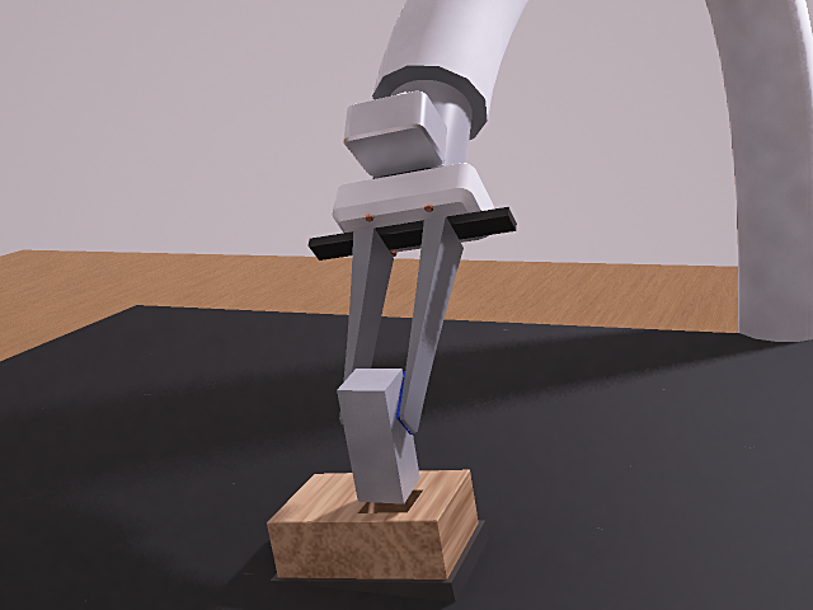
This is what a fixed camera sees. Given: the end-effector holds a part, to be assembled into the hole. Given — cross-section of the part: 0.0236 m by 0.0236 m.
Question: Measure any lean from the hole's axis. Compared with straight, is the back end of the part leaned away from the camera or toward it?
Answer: Toward the camera

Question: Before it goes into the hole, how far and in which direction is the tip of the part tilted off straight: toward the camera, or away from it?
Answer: 7° away from the camera
